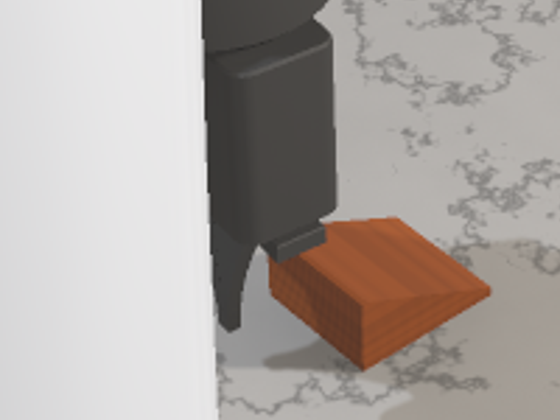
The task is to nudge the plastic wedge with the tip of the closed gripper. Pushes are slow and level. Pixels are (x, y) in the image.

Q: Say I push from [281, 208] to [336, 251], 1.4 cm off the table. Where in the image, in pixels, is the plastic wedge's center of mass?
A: [363, 282]

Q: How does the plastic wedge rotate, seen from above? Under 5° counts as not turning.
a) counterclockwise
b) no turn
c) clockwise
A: b
